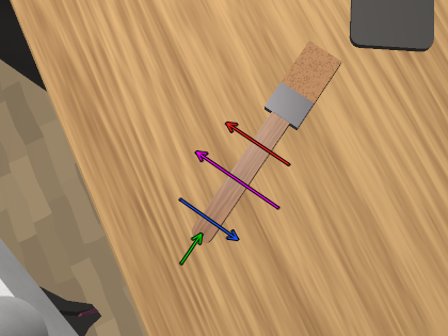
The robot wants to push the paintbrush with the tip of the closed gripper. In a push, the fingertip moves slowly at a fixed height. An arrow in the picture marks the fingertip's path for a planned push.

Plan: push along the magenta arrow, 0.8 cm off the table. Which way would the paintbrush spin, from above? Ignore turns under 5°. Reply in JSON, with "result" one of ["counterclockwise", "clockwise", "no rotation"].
{"result": "clockwise"}
